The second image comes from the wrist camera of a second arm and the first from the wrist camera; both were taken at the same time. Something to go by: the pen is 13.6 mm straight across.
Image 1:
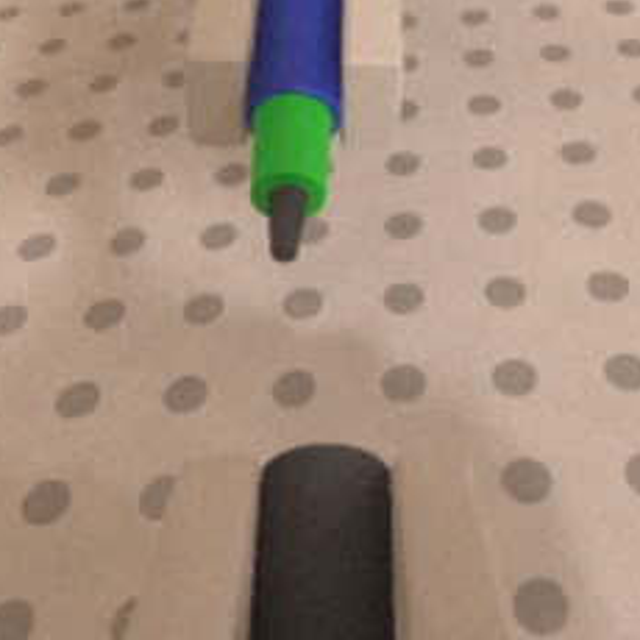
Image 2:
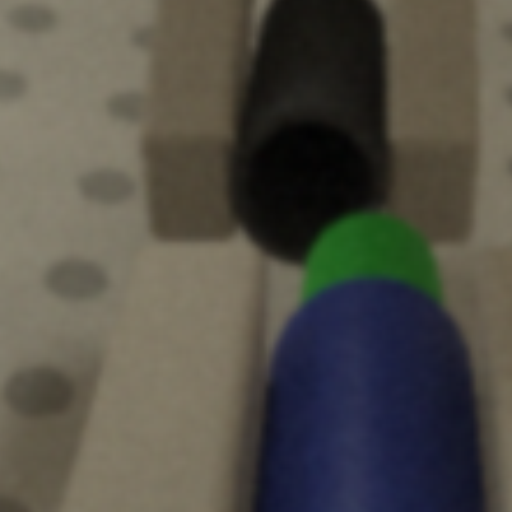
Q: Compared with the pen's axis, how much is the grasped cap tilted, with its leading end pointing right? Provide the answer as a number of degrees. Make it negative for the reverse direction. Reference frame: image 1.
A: 0

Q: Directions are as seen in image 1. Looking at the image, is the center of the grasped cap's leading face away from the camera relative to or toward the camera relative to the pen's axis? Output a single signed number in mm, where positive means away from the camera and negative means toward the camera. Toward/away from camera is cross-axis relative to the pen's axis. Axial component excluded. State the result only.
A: +8.1
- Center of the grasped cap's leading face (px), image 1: [325, 476]
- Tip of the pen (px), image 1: [284, 254]
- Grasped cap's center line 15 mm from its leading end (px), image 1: [322, 597]
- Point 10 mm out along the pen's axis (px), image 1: [280, 313]
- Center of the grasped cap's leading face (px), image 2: [308, 187]
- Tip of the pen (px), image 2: [373, 229]
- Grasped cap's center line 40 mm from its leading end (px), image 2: [321, 54]
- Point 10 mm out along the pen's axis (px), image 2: [373, 185]
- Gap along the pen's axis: 29.3 mm
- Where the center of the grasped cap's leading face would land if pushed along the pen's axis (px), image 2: [295, 317]
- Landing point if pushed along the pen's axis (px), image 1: [330, 287]

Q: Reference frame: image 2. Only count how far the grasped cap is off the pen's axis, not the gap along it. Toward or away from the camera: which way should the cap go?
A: Toward the camera
